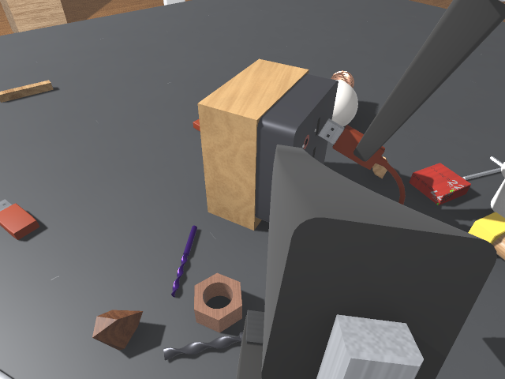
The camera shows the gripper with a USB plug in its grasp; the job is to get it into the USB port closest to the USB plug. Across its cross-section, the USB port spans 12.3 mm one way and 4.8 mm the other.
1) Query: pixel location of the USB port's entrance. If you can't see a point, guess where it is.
[317, 126]

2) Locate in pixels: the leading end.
[323, 126]

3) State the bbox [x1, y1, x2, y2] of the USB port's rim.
[315, 116, 320, 136]

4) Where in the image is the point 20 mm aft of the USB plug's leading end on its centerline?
[350, 142]

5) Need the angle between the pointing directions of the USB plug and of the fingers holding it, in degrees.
89

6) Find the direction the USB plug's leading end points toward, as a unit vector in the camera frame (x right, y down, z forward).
[-0.85, -0.52, 0.05]

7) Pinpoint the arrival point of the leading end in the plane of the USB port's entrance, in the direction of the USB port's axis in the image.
[319, 125]

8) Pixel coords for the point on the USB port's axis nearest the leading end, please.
[321, 127]

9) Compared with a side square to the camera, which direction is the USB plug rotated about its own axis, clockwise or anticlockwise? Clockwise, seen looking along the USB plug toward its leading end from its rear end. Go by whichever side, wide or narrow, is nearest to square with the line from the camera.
anticlockwise

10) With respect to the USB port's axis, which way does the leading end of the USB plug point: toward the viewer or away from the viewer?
toward

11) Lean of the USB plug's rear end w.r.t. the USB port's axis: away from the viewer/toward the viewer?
away

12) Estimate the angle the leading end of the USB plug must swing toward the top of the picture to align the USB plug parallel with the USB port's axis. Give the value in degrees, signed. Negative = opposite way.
-15

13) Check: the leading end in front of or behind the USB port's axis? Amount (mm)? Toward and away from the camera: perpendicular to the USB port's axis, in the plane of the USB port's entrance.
Hard to tell from this view: probably between 5.0 mm in front and 7.0 mm behind. A closer look or another angle would help.

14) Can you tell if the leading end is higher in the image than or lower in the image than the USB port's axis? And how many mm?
0.7 mm higher
